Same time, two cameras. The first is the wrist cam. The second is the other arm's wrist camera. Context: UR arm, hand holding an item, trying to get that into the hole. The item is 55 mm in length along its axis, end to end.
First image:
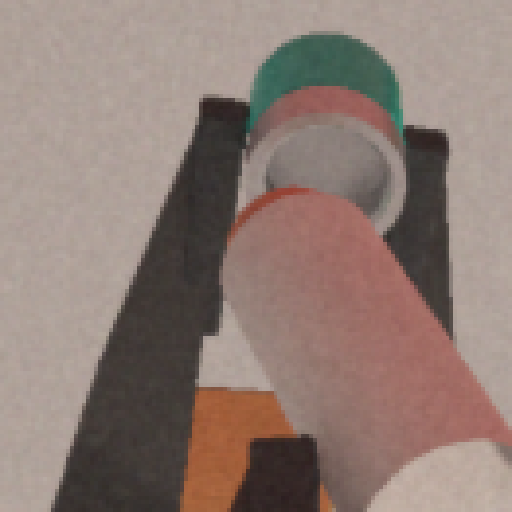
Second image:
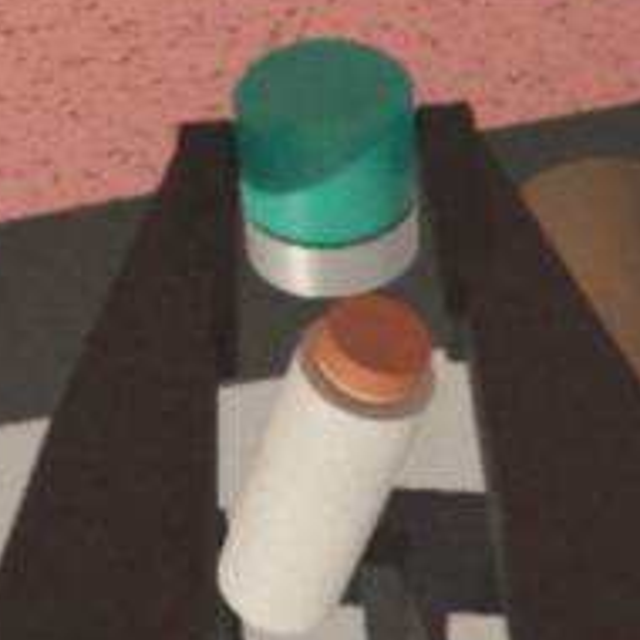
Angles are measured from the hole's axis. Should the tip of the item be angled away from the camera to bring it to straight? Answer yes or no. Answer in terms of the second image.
yes
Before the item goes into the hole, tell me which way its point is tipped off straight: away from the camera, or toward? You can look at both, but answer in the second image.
Toward
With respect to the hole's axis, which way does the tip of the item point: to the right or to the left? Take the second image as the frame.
right
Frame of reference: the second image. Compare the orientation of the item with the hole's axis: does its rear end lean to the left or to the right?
left
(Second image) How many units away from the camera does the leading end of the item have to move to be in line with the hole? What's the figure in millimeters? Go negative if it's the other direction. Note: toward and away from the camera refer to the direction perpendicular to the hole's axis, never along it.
-3
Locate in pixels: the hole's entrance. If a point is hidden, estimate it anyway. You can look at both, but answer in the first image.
(325, 185)
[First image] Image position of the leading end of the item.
(284, 239)
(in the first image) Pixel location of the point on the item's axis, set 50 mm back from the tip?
(433, 487)
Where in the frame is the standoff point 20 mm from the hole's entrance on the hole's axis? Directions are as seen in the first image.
(325, 269)
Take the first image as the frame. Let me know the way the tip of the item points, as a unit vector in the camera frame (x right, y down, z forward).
[-0.35, -0.61, 0.71]
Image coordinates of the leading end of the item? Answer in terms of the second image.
(380, 334)
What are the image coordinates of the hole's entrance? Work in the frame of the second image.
(333, 241)
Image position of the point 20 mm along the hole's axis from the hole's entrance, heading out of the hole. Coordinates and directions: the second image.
(341, 359)
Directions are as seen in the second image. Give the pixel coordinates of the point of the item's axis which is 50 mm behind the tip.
(288, 557)
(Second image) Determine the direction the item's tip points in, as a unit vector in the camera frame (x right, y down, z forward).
[0.25, -0.76, -0.60]
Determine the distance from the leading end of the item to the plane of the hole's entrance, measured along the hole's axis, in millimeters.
18 mm
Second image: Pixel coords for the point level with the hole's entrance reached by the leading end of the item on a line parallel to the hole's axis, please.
(375, 226)
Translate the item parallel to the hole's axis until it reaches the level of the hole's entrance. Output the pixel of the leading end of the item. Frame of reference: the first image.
(287, 163)
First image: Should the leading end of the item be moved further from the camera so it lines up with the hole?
yes
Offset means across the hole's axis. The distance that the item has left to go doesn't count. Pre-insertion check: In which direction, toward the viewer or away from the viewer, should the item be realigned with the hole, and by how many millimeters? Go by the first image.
Away from the viewer, 3 mm
